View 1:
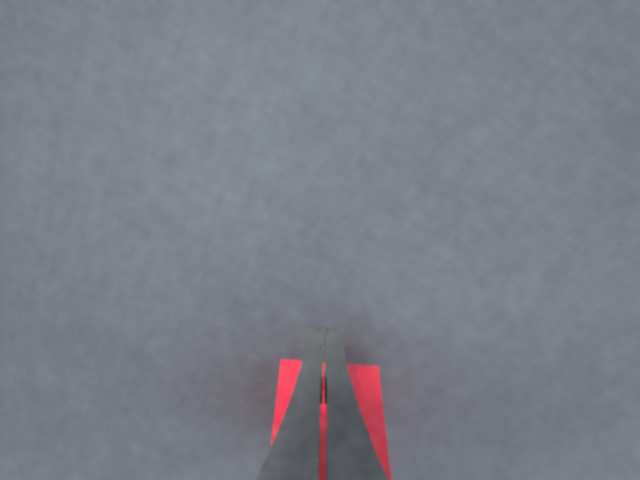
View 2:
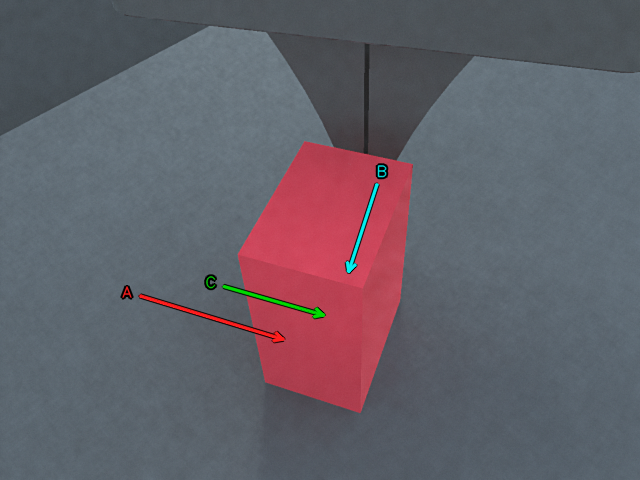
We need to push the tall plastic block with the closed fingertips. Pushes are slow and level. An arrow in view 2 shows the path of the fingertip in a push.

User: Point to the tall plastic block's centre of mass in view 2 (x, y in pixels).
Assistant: (333, 281)
